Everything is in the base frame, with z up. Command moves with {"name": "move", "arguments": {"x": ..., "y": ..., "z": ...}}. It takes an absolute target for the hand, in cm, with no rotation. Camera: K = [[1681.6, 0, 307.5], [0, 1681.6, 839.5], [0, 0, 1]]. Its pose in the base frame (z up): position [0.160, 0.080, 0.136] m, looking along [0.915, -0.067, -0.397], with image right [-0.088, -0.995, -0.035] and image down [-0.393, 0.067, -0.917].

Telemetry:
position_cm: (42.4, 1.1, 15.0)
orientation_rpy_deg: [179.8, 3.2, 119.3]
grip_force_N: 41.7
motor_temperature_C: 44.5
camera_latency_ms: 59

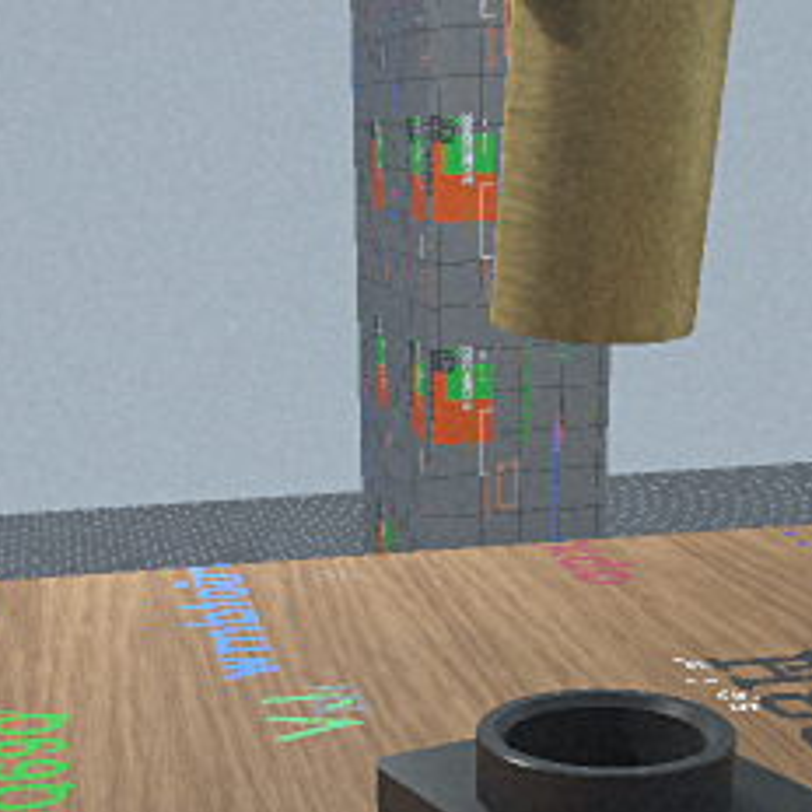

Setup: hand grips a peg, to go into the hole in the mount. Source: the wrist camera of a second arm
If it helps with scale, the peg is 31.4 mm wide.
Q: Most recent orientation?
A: [179.8, 3.2, 119.3]
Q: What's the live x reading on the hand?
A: 42.4
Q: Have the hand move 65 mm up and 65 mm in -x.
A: {"name": "move", "arguments": {"x": 35.9, "y": 1.1, "z": 21.5}}
